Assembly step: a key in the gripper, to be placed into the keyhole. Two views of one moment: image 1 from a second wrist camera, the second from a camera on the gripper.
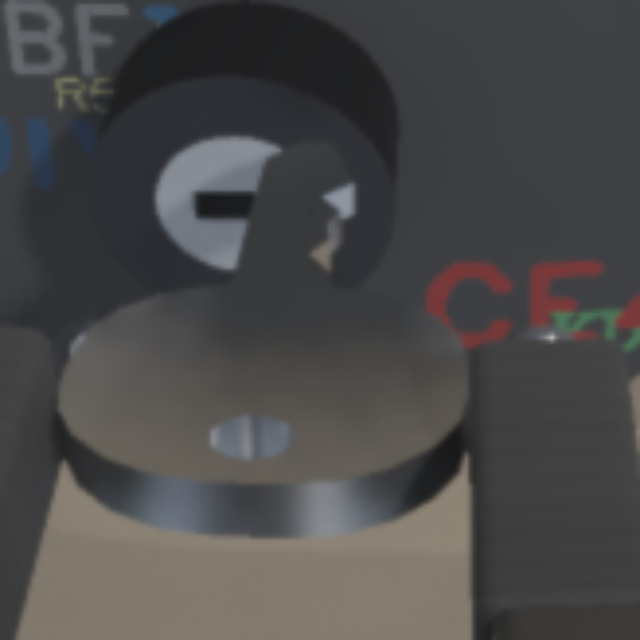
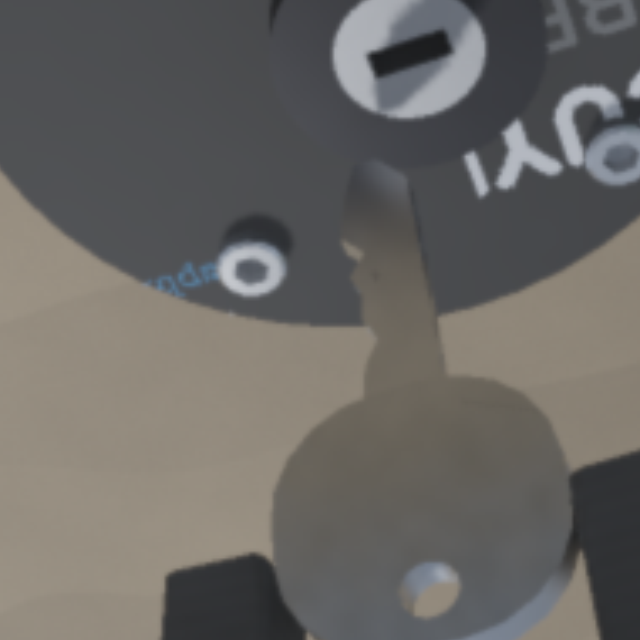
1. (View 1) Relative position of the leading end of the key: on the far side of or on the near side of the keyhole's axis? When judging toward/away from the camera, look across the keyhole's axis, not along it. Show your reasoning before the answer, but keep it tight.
View 1: tip at (316, 156), keyhole at (239, 205)
View 2: tip at (368, 170), keyhole at (409, 53)
Let g be the gap along the axis, d the offset away from view 1's camera, and s the offset to the right in view 1
s ≈ 4.8 mm
In view 1 it looks -4.4 mm out along the axis: 0.6 g + 0.8 d - 0.03 s = -4.4
In view 2 it looks 9.1 mm out along the axis: 0.51 g - 0.86 d + 0.03 s = 9.1
Solving: g = 3.8 mm, d = -8.2 mm
Answer: near side

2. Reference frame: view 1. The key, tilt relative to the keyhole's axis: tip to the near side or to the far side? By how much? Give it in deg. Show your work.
If it were straight, the key would be seen about 35° from end-on
It's seen about 23° from end-on
Its rear end leans 35 - 23 = 12° to the near side, so its tip points to the far side
Answer: 12° to the far side

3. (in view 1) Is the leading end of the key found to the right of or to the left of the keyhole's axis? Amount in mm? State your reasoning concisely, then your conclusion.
Tip at (316, 156), keyhole at (239, 205)
Gap along the axis ≈ 3.8 mm
Pushed straight in, it lands at (319, 126)
Its miss has a component of 67.0 px right
Scale that way ≈ 13.84 px/mm
Offset = 67.0 / 13.84 = 4.8 mm
Answer: 4.8 mm right

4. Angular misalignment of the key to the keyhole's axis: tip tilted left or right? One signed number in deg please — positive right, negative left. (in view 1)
2

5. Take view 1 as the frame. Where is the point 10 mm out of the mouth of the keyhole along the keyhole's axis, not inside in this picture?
(224, 289)

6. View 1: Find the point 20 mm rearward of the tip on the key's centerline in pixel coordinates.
(289, 285)

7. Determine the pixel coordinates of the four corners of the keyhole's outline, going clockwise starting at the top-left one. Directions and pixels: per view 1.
(192, 190), (285, 192), (287, 221), (194, 218)

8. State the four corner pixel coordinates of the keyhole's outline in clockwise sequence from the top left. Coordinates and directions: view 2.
(364, 53), (444, 27), (454, 53), (374, 79)

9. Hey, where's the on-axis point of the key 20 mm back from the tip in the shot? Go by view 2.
(399, 365)

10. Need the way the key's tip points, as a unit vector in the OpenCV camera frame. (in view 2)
[-0.09, -0.61, 0.79]

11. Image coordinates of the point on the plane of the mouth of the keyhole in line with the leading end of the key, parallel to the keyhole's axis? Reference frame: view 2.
(366, 144)

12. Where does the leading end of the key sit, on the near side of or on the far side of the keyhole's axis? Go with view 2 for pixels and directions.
far side

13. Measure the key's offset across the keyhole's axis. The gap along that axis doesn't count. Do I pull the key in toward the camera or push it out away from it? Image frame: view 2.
Pull it in toward the camera, 8.5 mm.

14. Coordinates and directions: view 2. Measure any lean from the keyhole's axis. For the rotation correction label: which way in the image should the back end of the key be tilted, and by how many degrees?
Left, 3°

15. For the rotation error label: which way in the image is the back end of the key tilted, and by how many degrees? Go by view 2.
Right, 3°
